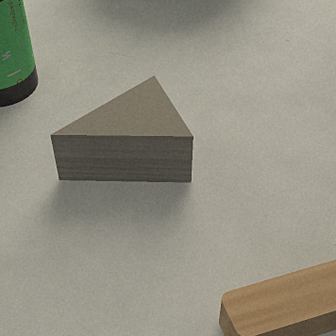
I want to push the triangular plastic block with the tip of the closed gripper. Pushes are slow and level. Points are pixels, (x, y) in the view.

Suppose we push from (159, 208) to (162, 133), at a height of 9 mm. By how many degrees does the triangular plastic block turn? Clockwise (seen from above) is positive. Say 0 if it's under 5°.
-52
